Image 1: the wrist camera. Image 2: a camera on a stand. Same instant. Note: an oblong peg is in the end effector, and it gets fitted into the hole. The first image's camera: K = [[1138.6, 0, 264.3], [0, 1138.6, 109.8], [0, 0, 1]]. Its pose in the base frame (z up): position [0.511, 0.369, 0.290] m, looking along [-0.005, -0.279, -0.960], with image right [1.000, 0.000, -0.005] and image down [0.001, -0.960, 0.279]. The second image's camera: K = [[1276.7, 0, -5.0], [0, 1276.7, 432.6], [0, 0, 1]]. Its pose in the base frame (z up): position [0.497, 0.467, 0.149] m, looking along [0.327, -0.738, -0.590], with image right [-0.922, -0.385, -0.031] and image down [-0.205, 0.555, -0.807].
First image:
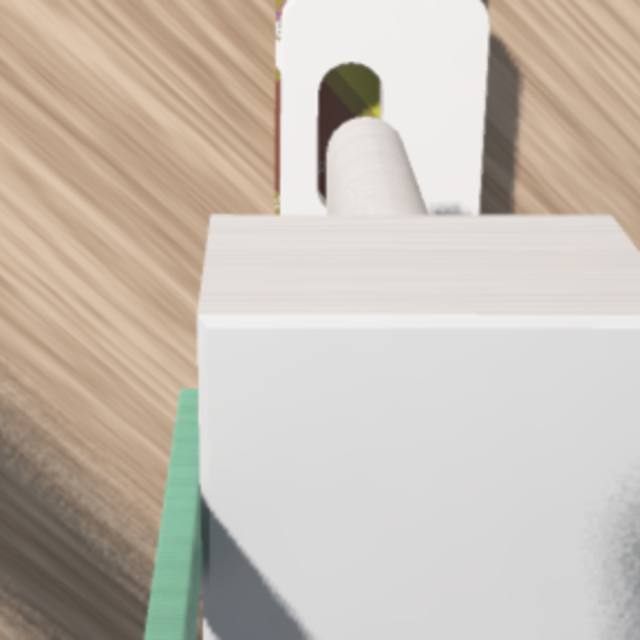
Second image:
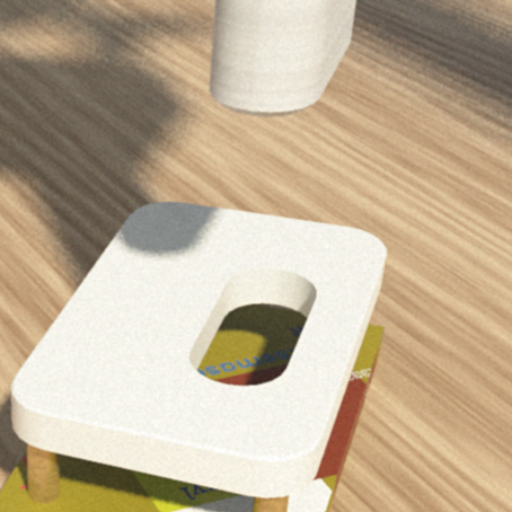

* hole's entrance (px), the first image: [349, 141]
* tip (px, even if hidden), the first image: [363, 206]
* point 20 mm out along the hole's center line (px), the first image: [355, 169]
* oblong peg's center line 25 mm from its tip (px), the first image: [375, 258]
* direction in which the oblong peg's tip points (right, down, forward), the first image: [0.01, -0.28, 0.96]
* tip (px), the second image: [281, 71]
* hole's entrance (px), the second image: [255, 323]
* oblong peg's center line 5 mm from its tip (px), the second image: [285, 36]
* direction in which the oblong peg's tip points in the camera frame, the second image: [0.03, 0.81, 0.59]
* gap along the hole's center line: 41.5 mm
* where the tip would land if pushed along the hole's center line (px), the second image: [255, 323]
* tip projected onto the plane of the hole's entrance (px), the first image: [349, 141]

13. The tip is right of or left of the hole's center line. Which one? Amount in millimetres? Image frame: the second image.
0.0 mm
